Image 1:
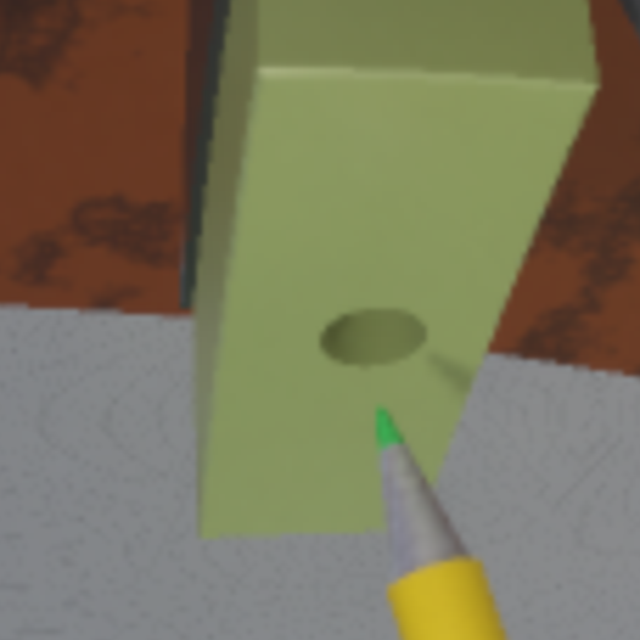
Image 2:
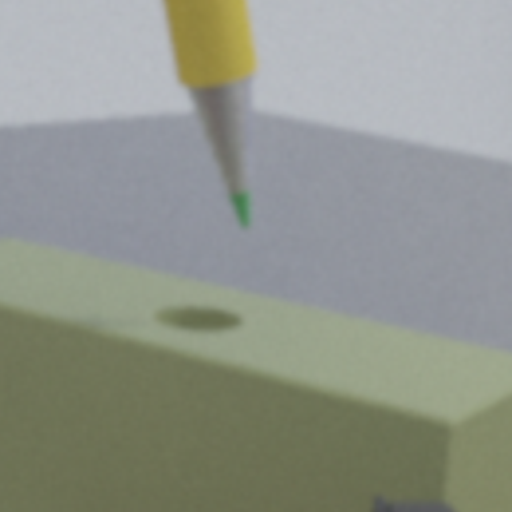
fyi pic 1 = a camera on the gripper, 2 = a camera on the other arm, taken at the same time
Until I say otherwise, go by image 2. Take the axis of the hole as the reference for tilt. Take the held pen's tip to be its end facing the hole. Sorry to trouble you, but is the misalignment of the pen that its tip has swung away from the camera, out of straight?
Yes

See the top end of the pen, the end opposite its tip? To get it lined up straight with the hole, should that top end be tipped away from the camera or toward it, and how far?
Away from the camera, 8 degrees.

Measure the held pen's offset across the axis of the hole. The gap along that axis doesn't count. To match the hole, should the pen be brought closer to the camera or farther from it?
Farther

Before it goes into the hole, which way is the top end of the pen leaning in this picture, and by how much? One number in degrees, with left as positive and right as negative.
13°

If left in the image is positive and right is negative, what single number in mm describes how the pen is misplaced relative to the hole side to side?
-4.9 mm
